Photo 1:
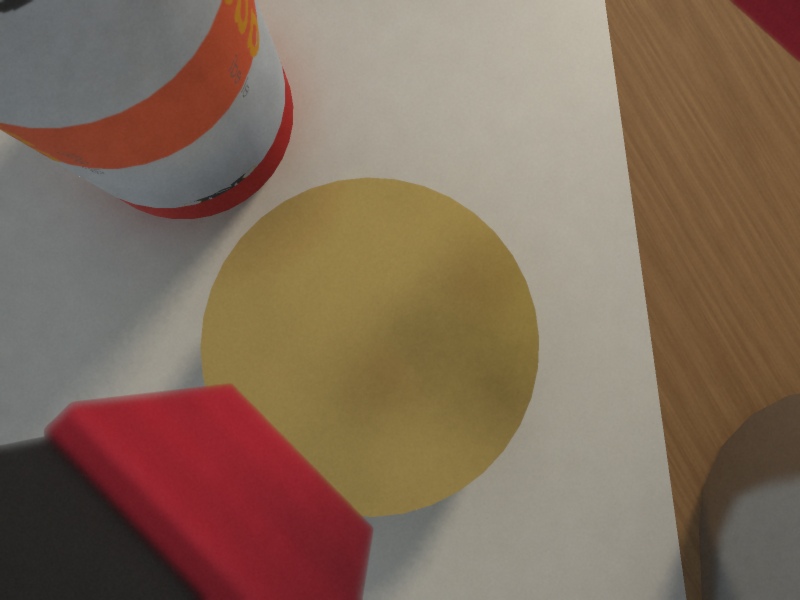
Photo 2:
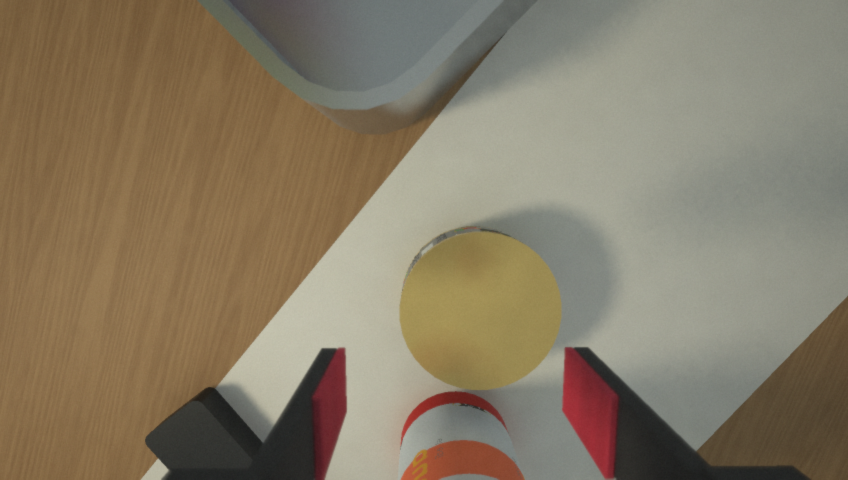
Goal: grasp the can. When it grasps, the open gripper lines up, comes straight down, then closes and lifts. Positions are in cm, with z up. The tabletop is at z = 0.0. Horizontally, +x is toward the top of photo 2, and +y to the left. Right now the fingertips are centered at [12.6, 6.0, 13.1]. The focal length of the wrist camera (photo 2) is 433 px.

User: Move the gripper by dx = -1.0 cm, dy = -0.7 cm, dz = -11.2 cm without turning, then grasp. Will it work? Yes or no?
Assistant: No
